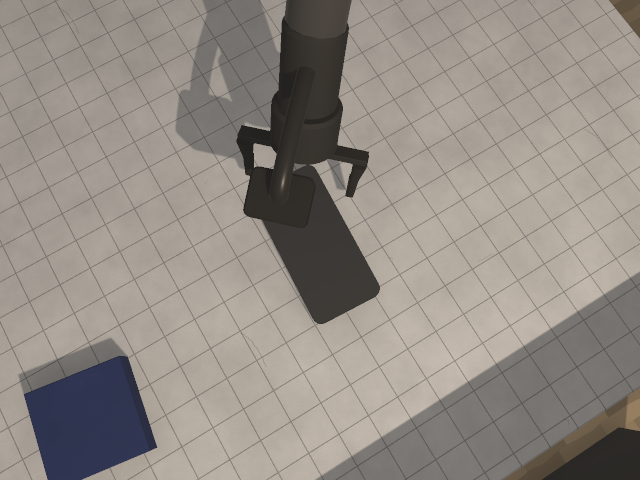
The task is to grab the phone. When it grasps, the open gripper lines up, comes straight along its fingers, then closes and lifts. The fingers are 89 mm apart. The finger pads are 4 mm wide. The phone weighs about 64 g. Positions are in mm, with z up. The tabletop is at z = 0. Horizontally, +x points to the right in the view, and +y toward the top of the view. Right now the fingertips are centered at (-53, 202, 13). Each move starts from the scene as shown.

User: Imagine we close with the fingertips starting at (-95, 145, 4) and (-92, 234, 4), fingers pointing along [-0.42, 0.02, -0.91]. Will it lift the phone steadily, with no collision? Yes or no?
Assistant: No

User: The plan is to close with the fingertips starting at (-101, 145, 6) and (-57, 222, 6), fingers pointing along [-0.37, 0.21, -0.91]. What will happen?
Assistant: It slips out as the fingers close.

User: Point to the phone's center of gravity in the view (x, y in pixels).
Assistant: (314, 242)

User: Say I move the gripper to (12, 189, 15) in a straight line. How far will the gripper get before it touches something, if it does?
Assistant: All the way

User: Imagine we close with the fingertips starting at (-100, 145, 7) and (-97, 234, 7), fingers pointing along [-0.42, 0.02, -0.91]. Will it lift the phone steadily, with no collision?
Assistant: No
